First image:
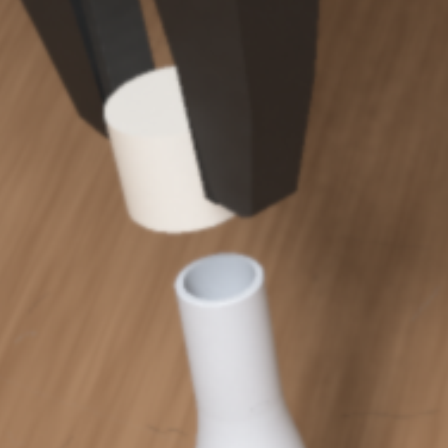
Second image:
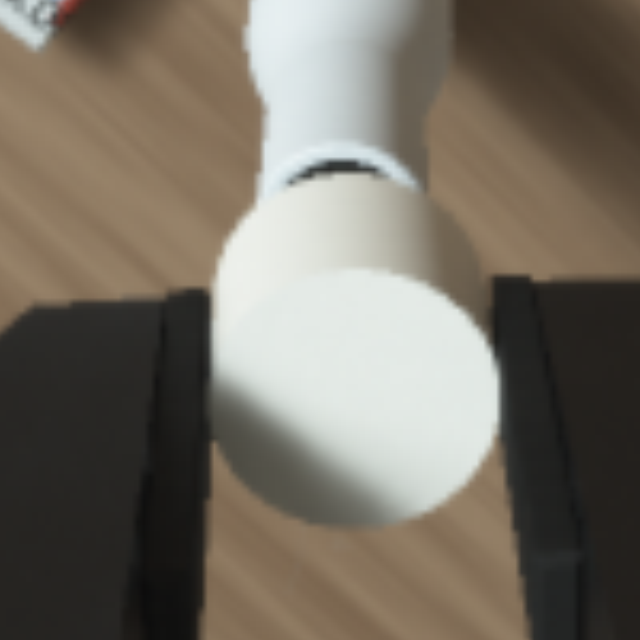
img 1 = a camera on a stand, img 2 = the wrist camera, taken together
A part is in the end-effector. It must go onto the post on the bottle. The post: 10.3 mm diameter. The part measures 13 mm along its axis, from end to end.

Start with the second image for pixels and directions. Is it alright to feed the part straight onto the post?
No. Shift the part 1 mm left and 1 mm away from the camera. Then slide it straight on.
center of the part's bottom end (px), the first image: (192, 196)
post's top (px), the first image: (219, 278)
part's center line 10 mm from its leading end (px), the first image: (175, 121)
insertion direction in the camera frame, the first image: [0.10, 0.83, 0.55]
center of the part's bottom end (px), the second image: (349, 295)
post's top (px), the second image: (342, 224)
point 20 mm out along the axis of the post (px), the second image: (335, 387)
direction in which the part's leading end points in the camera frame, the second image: [-0.02, -0.44, 0.90]
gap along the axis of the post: 12 mm
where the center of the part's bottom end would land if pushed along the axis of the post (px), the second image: (352, 205)
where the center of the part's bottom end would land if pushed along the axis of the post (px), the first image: (207, 280)
